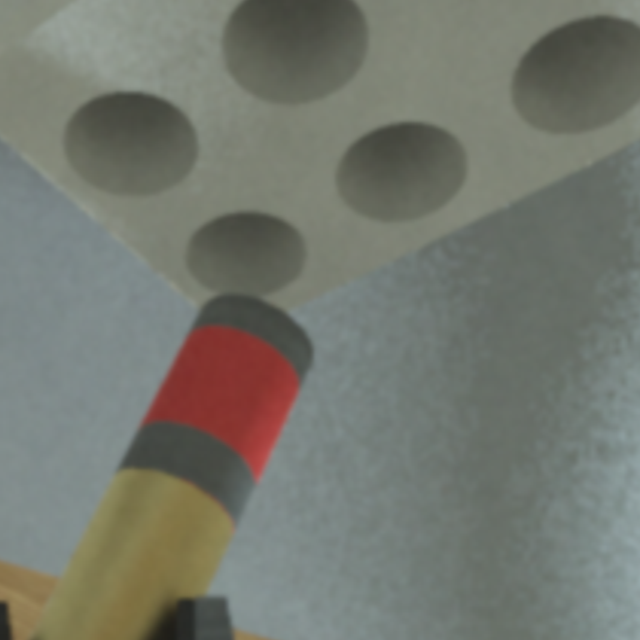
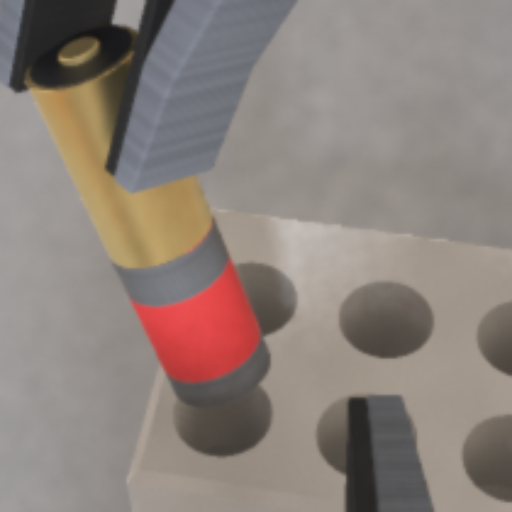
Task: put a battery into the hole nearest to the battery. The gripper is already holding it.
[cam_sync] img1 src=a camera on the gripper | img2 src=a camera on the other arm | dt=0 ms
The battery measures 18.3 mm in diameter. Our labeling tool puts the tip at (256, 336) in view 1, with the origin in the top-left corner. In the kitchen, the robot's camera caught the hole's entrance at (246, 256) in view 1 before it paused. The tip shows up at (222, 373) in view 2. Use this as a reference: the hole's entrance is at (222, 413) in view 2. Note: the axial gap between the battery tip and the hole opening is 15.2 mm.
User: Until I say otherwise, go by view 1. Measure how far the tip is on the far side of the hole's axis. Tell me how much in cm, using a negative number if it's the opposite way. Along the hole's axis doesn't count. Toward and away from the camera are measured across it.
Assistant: 0.05
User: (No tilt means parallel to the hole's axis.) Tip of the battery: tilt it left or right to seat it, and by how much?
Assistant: Left by 23°
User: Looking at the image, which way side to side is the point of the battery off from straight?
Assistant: Right
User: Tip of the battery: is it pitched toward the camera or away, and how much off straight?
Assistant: Toward, 2°
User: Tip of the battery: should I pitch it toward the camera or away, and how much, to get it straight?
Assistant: Away, 2°
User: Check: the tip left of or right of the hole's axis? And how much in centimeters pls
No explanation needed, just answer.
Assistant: 0.12 cm right
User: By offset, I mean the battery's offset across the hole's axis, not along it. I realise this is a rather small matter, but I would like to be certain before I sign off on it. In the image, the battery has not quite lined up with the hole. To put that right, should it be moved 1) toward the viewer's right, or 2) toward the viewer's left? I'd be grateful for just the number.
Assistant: 2
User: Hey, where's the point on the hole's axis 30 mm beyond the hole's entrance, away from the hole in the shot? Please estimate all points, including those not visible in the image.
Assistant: (250, 416)
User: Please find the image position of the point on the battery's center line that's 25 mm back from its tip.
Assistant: (190, 471)
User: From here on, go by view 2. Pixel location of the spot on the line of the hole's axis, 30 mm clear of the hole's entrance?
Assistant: (216, 318)
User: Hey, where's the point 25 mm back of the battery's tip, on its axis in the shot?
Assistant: (173, 264)
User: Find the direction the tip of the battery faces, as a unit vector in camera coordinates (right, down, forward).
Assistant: [0.30, 0.74, 0.61]
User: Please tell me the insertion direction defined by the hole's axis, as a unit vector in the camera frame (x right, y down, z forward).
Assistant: [0.00, 0.57, 0.82]
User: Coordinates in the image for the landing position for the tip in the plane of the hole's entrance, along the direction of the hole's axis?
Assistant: (225, 418)
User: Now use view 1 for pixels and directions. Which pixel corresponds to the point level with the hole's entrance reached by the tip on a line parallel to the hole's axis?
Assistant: (254, 258)
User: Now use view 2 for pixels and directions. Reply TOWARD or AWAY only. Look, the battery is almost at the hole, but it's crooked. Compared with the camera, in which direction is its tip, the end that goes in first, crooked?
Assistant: TOWARD
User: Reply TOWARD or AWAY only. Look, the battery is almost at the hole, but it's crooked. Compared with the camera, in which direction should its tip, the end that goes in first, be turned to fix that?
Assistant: AWAY
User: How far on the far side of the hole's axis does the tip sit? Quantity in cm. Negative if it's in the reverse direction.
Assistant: -0.12
